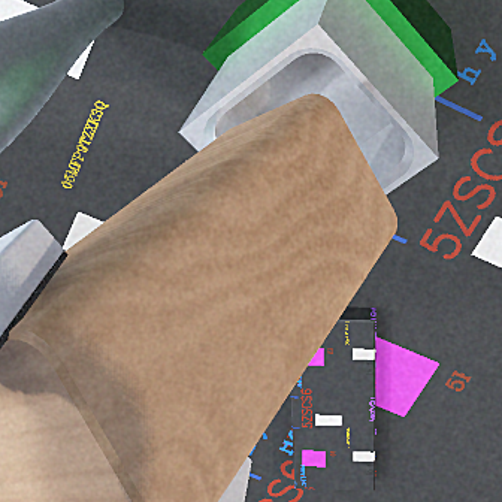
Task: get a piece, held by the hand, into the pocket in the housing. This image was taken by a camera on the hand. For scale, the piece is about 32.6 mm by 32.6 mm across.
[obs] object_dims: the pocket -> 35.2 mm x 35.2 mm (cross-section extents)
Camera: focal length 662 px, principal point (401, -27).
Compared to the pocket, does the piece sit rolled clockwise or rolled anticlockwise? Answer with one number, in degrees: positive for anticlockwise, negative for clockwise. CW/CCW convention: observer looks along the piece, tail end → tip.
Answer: -8
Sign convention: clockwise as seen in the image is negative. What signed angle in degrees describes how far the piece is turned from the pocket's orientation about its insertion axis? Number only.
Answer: -8
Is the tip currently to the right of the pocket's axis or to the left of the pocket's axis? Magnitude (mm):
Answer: Right, 1.5 mm
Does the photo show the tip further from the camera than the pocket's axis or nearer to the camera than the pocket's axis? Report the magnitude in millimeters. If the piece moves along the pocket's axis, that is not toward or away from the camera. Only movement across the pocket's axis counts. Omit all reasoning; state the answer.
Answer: Nearer, 2.8 mm
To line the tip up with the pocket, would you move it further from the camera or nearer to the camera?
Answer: Further
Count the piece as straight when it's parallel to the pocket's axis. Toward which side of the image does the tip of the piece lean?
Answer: Right
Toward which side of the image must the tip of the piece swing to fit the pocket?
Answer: Left
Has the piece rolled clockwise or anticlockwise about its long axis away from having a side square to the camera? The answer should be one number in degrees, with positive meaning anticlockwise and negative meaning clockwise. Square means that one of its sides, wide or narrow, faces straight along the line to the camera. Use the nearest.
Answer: -19
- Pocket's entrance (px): (309, 145)
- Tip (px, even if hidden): (306, 180)
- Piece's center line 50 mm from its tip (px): (117, 375)
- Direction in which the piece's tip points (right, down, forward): [0.39, -0.25, 0.89]
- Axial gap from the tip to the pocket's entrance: 17.3 mm
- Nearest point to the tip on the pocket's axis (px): (296, 190)
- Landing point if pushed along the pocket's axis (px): (318, 136)
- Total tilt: 22°
